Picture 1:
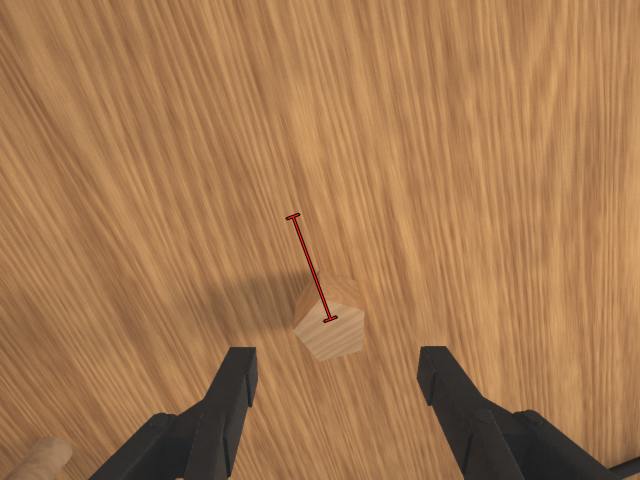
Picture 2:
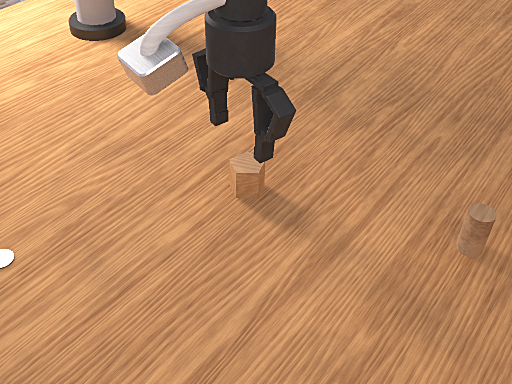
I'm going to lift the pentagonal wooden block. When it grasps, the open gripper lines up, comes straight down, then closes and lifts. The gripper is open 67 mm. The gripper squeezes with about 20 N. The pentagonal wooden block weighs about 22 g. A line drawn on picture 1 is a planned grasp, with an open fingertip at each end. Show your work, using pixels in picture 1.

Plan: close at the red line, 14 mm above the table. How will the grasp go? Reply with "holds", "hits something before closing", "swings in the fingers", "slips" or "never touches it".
Open fingertips: (292, 216) and (330, 319)
Way in: a finger hits the pentagonal wooden block at (346, 337).
Answer: hits something before closing
